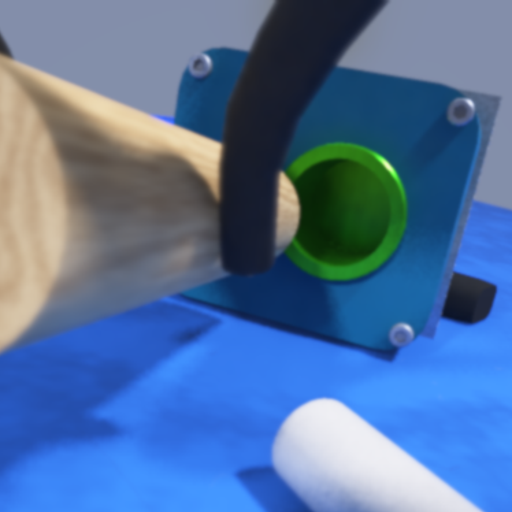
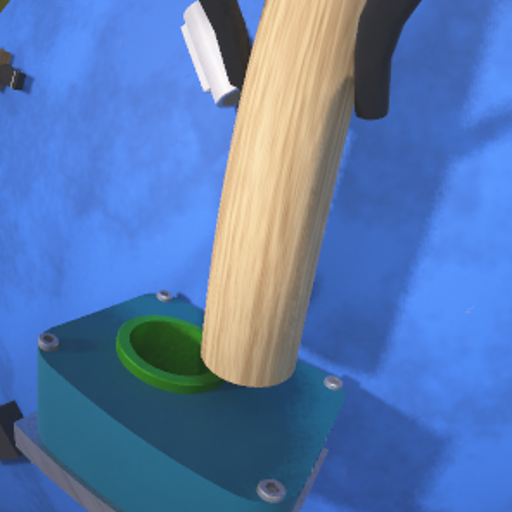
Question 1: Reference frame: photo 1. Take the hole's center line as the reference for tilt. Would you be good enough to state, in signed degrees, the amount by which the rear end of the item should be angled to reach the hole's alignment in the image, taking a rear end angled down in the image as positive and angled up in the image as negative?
+2°

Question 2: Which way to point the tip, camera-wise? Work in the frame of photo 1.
Toward the camera.

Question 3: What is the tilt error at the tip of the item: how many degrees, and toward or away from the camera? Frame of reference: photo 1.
8° away from the camera

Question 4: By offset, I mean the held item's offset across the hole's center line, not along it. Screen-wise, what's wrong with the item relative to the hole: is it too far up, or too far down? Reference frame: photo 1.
It's too far up on the screen.

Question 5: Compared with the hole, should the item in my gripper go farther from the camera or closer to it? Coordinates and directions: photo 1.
It should go closer to the camera.

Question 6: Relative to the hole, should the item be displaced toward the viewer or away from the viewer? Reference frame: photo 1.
Toward the viewer

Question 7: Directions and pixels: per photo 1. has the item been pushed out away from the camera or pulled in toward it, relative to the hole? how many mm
pushed out away from the camera, 20.4 mm
